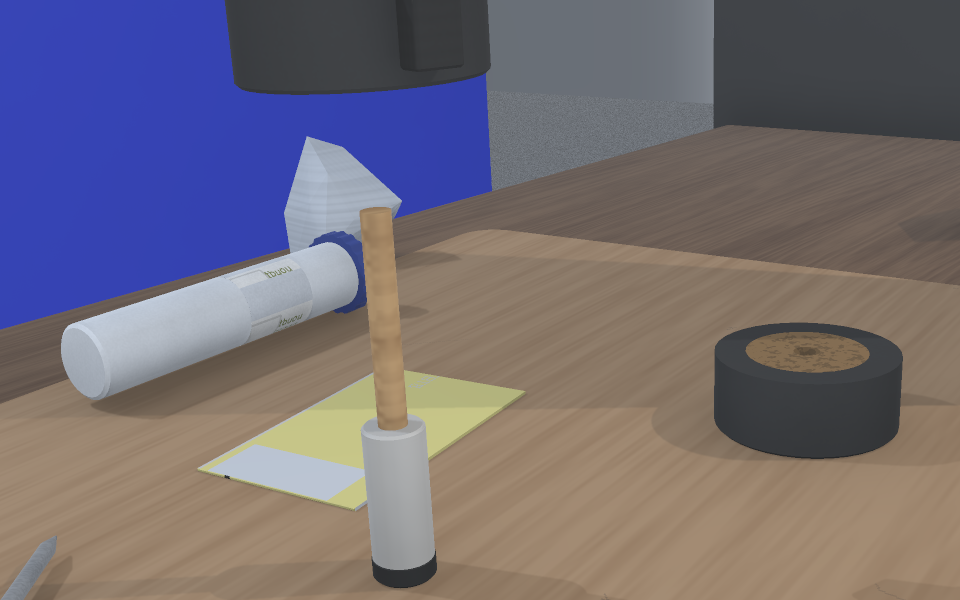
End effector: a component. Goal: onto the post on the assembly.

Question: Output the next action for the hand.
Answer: It's lined up and straight, so guide it straight on.
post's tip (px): (375, 210)
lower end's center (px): (364, 77)
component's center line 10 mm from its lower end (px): (359, 25)
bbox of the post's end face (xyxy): [359, 206, 391, 214]
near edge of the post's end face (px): (375, 213)
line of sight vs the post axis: 78°
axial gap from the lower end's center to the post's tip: 0.027 m
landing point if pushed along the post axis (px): (375, 210)
